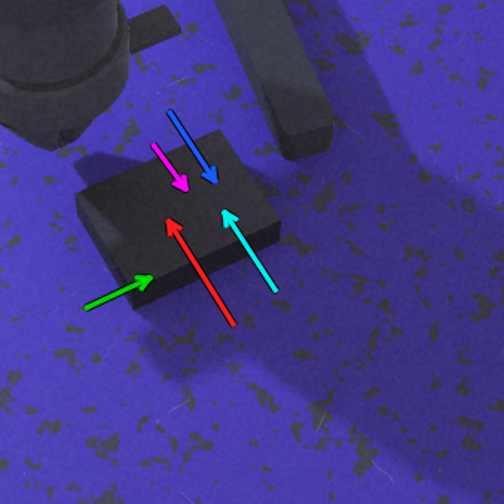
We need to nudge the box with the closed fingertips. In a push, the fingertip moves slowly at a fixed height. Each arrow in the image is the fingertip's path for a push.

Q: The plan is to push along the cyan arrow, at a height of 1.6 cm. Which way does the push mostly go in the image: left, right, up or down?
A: up

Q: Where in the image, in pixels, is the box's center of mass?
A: (177, 217)

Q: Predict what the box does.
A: It slides, and turns counterclockwise by about 15° (seen from above).
